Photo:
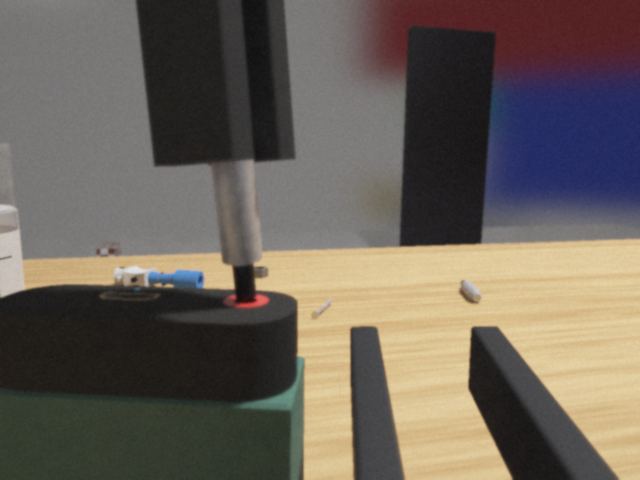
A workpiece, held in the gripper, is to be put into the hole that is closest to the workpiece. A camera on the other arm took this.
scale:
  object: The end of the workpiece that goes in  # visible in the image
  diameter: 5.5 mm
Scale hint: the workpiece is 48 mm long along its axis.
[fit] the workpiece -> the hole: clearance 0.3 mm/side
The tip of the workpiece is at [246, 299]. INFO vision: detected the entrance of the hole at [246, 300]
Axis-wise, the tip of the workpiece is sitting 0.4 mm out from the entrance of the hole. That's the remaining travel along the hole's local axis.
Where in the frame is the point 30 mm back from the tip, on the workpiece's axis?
[234, 184]
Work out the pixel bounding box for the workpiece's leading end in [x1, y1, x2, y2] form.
[238, 296, 253, 302]
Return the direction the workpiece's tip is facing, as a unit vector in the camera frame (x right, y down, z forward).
[0.05, 0.96, 0.29]
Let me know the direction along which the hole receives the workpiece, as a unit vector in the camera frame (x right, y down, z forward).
[-0.01, 0.99, 0.17]
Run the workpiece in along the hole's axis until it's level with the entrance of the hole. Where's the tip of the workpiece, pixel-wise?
[246, 300]
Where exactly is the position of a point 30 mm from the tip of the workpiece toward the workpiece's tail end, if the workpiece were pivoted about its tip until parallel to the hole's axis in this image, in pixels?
[244, 182]
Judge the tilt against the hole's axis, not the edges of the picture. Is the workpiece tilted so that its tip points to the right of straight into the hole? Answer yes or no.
yes
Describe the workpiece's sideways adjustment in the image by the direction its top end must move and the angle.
Right, 5°
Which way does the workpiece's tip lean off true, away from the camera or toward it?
Away
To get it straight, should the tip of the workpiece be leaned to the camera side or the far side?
Lean it 7° to the camera side.
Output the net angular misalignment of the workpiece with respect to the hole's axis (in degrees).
8°
